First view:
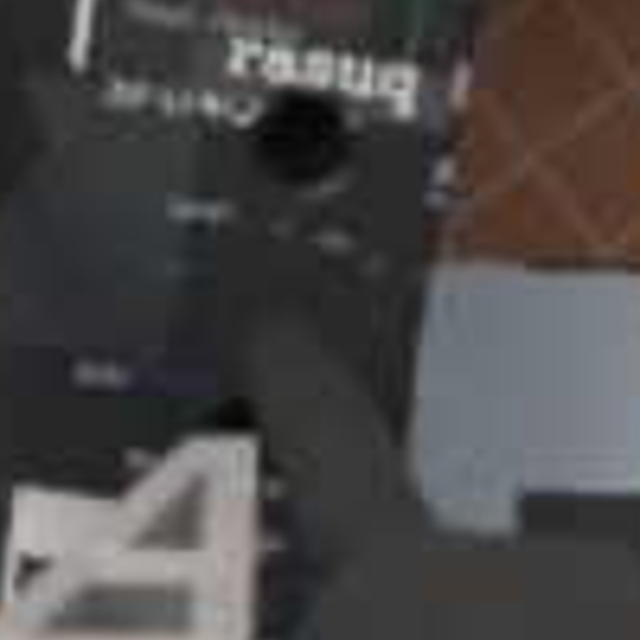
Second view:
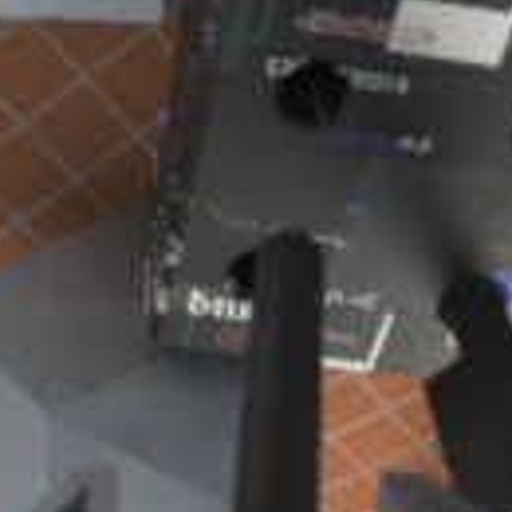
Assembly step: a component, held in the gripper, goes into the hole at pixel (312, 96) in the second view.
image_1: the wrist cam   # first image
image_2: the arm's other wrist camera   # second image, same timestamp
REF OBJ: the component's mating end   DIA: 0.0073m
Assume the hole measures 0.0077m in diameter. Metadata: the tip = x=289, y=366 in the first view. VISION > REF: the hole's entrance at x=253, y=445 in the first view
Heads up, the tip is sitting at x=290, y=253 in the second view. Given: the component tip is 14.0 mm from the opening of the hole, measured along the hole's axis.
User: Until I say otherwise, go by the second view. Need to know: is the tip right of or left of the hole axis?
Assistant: Left
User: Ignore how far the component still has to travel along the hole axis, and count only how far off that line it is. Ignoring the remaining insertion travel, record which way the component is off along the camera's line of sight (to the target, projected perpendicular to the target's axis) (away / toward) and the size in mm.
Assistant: Away, 10 mm
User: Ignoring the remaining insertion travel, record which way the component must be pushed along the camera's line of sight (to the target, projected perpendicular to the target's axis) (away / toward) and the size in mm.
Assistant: Toward, 10 mm
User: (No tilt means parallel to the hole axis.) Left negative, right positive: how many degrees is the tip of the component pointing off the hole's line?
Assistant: 8°
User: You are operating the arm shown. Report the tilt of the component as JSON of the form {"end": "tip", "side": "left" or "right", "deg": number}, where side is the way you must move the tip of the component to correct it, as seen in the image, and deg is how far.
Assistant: {"end": "tip", "side": "left", "deg": 8}
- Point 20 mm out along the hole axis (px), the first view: x=248, y=545
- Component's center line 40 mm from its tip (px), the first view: x=406, y=606
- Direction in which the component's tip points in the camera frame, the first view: [-0.13, -0.20, 0.97]
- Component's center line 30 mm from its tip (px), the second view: x=278, y=460
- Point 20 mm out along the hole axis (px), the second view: x=338, y=194
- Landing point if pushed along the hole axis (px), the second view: x=277, y=183
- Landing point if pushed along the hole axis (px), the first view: x=289, y=313
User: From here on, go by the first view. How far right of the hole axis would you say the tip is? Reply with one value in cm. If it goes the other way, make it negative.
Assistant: 0.3
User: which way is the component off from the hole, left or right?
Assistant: right
